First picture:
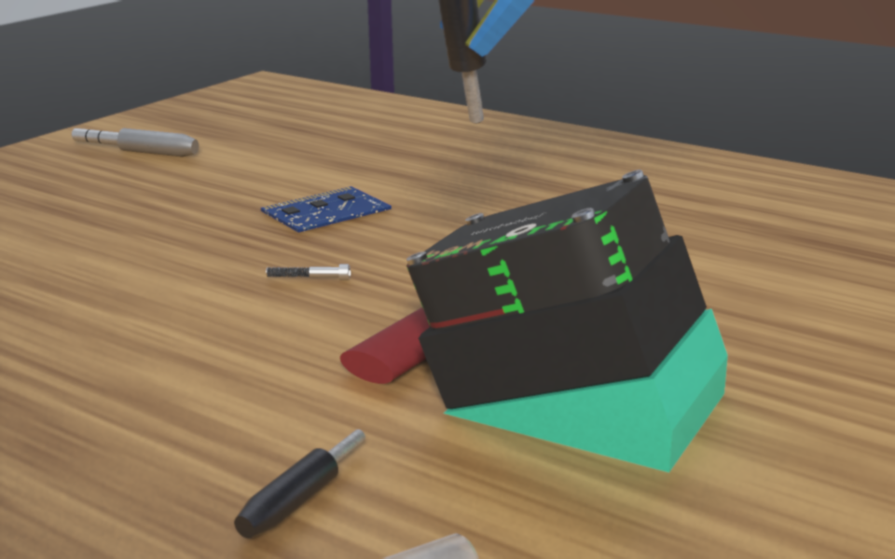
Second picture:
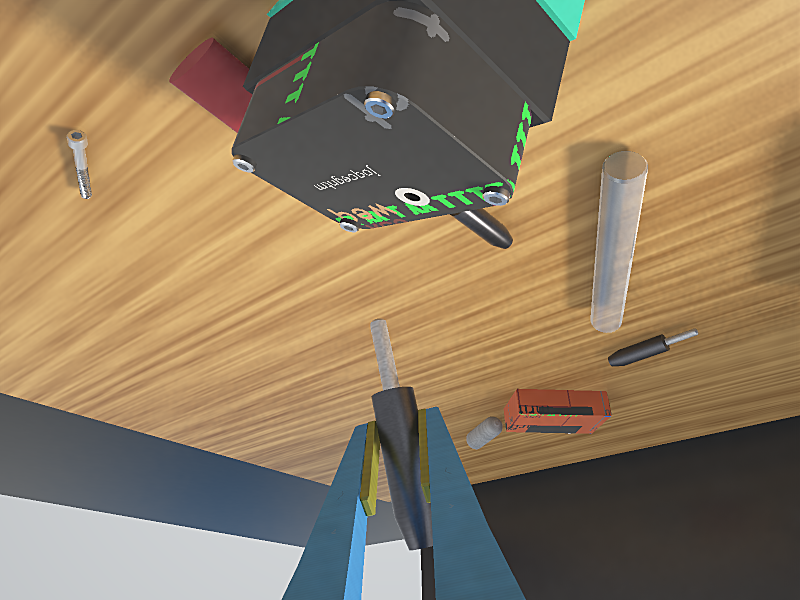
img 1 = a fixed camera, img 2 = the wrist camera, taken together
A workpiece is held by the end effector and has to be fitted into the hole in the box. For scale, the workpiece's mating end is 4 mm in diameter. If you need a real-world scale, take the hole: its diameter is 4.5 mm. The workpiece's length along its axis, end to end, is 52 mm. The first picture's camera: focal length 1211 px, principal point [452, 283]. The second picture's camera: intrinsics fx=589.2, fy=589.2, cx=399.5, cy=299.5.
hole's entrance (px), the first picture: [521, 230]
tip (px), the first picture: [477, 121]
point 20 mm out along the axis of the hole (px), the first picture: [496, 164]
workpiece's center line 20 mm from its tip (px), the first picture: [466, 56]
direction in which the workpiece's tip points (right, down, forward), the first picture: [0.15, 0.78, 0.60]
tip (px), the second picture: [377, 320]
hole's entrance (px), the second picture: [412, 196]
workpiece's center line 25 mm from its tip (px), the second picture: [398, 422]
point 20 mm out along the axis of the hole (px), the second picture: [391, 268]
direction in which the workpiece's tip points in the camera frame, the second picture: [-0.20, -0.92, 0.34]
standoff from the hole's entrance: 33.3 mm
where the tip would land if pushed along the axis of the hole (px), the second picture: [412, 198]
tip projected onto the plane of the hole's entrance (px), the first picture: [518, 231]

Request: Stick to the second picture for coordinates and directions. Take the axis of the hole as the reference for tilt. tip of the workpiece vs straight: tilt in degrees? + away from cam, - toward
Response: +8°

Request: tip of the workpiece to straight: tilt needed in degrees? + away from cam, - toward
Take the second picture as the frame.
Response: -8°

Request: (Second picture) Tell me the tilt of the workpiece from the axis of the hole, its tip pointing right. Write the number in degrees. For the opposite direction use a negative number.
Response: -26
